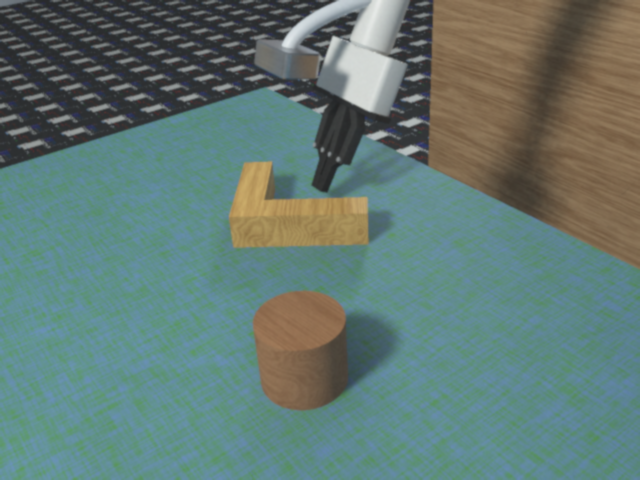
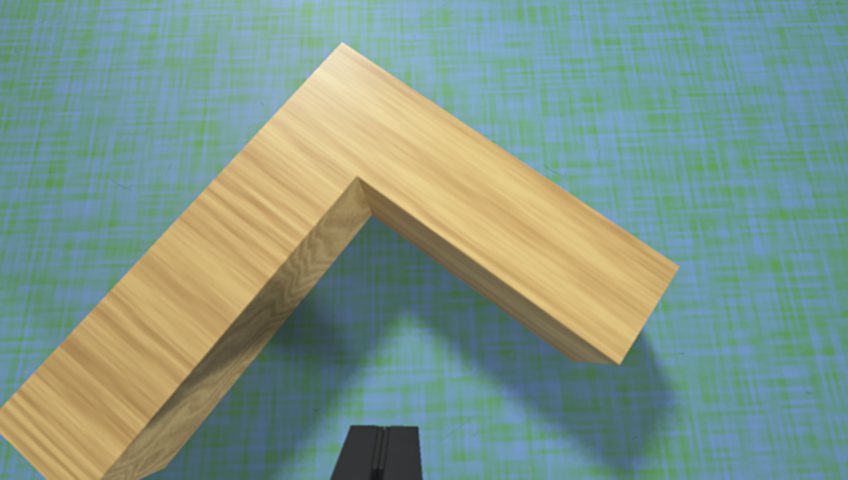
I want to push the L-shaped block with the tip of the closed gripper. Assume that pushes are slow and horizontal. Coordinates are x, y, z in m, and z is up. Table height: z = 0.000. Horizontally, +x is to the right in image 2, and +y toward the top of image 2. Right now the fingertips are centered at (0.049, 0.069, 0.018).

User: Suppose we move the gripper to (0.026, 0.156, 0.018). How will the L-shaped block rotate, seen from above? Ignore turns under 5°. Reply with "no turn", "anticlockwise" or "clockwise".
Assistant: clockwise

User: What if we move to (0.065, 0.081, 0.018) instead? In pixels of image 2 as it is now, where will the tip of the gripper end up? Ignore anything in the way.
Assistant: (444, 394)

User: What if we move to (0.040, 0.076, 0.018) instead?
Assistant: (352, 414)
